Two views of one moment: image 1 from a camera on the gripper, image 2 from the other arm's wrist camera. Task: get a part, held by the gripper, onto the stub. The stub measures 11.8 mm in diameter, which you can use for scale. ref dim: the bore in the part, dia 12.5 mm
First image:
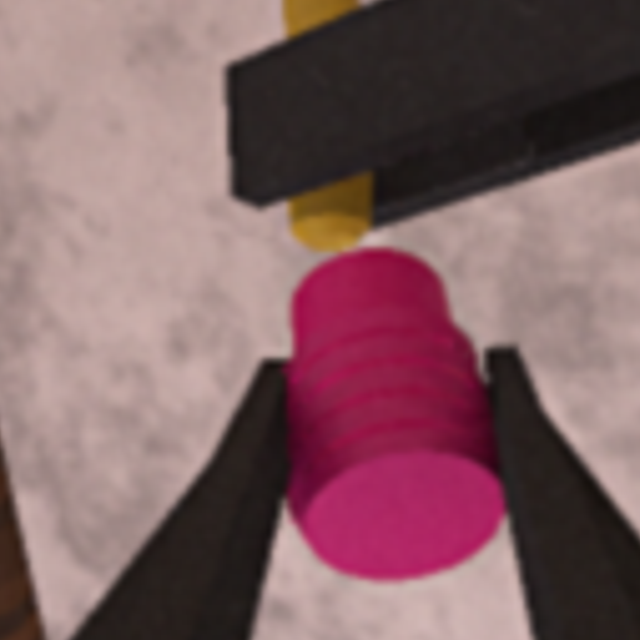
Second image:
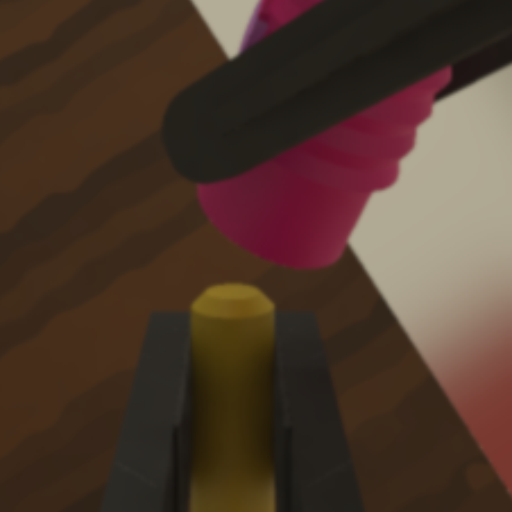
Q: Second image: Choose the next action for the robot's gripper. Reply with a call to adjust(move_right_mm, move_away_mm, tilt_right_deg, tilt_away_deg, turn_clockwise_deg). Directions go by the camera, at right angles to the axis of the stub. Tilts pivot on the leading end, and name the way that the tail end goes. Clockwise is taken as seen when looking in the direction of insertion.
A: adjust(-5.2, 9.3, -22, 22, 0)
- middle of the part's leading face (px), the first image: (368, 306)
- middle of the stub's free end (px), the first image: (330, 242)
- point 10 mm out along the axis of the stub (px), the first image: (333, 310)
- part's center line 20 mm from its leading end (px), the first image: (387, 416)
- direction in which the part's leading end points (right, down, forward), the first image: [-0.13, -0.67, 0.73]
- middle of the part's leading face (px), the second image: (270, 215)
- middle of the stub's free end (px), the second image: (232, 291)
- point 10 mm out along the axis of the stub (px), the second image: (232, 221)
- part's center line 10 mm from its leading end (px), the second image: (299, 155)
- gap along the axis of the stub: 12.6 mm
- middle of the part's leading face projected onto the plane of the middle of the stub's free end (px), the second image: (270, 310)
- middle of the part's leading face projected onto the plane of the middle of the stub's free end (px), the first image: (364, 218)
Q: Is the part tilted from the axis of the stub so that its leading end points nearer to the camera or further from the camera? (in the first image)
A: further
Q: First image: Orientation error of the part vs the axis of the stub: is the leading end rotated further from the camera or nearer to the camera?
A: further
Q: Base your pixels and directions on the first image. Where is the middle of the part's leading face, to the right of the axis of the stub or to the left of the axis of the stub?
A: right
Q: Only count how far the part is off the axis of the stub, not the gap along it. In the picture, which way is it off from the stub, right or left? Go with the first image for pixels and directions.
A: right
